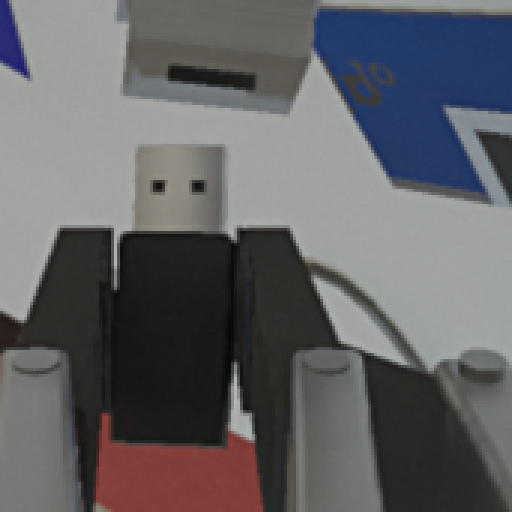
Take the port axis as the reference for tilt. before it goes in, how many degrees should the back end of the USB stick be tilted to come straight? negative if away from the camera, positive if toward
+8°

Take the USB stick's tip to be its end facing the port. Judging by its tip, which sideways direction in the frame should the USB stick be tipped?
Right

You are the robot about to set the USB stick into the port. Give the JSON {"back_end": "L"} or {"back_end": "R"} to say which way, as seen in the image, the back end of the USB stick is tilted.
{"back_end": "R"}

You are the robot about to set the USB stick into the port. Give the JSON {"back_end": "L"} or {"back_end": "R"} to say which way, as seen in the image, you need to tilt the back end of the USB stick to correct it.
{"back_end": "L"}

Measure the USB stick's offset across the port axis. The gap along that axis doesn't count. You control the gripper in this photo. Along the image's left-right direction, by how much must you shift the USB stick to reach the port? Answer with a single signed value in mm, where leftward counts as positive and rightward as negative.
-3.1 mm

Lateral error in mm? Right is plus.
-3.1 mm
